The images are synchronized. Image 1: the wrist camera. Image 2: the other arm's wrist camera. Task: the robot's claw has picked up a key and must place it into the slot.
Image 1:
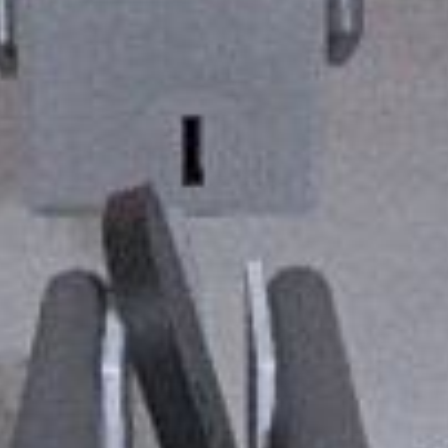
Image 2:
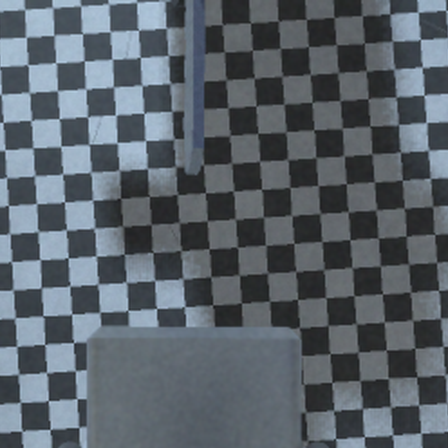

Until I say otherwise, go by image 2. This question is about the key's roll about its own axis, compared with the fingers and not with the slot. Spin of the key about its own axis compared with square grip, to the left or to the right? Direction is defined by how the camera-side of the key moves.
Right
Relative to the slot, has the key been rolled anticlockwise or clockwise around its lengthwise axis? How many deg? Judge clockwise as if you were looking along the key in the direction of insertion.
Anticlockwise, 16 degrees
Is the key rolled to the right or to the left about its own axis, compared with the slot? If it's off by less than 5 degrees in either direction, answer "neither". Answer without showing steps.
Right
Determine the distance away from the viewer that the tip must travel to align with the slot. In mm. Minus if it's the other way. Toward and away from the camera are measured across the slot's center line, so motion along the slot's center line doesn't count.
-3.6
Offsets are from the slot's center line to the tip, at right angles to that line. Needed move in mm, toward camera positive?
3.6 mm
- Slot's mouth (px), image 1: (192, 150)
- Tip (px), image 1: (182, 241)
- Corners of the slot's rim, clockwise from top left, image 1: (180, 114), (202, 114), (203, 186), (181, 186)
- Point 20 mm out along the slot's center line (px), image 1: (193, 183)
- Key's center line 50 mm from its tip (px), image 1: (182, 399)
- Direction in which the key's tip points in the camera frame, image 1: [-0.02, -0.25, 0.97]
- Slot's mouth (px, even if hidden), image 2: (184, 337)
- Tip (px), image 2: (192, 172)
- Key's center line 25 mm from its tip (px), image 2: (193, 30)
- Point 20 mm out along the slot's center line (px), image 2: (185, 223)
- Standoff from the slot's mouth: 30.0 mm
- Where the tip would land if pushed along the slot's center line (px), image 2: (191, 339)
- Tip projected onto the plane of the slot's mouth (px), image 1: (181, 184)
